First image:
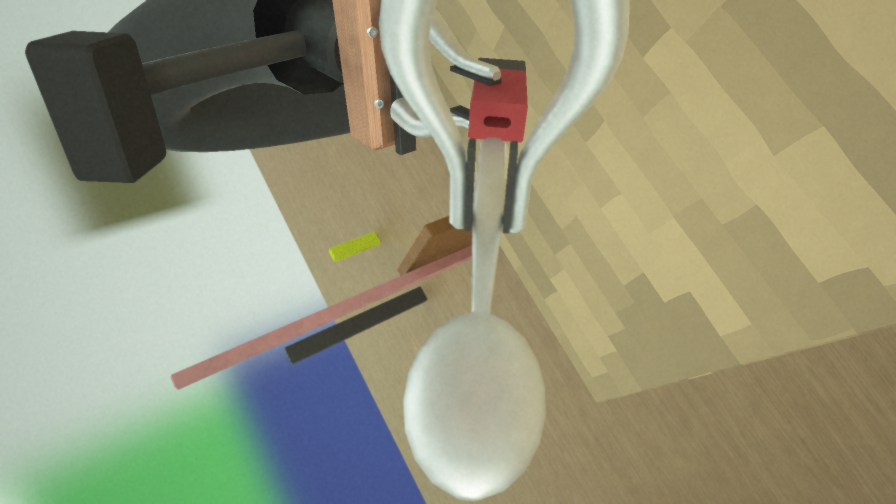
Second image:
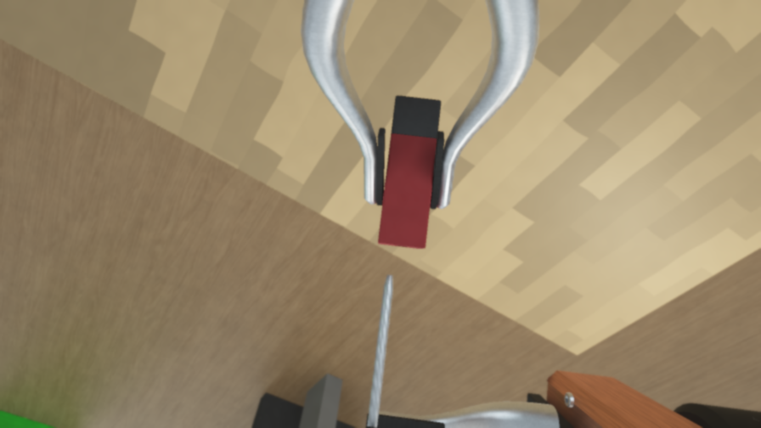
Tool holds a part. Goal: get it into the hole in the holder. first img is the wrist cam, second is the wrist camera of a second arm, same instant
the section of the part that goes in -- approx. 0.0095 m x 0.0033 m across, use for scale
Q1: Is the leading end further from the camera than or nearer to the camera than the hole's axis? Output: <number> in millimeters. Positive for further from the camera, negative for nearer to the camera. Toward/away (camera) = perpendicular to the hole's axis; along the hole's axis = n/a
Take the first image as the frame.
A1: 2
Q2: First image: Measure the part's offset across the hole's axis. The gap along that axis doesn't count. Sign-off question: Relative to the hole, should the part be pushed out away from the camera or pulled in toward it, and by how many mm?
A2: In toward the camera, 2 mm
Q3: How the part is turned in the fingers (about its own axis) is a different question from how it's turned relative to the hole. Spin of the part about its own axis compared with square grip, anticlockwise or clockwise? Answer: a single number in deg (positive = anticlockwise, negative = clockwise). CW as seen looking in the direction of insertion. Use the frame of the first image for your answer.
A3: 0
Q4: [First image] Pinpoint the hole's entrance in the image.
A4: (497, 122)
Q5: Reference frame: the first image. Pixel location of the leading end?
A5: (493, 140)
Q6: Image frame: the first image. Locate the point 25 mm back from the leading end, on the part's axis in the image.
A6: (490, 174)
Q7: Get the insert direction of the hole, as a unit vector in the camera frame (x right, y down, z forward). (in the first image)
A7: [0.10, -0.63, 0.77]
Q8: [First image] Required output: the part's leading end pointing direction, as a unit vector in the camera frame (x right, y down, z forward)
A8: [0.10, -0.63, 0.77]
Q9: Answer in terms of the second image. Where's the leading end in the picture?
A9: (389, 275)
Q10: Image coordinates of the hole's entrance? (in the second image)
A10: (400, 246)
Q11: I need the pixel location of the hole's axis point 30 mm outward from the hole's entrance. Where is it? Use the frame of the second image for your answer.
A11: (390, 334)
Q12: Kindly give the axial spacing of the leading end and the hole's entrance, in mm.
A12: 10
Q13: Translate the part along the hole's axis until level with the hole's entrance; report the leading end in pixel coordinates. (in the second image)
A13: (393, 245)
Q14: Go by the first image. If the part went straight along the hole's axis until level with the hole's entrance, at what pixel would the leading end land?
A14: (494, 127)
